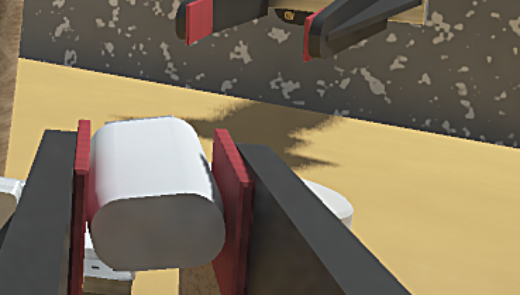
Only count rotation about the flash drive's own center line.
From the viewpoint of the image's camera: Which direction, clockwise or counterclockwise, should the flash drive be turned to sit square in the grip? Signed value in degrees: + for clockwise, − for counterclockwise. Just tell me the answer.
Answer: 10
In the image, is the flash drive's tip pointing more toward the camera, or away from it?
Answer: away
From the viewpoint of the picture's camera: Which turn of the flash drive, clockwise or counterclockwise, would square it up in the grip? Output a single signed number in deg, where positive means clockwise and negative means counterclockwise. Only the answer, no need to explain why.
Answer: 10
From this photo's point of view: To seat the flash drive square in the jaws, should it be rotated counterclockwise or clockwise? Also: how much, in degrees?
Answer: clockwise, 10°
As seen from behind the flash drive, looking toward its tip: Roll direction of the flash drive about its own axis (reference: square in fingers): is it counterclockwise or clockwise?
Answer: counterclockwise
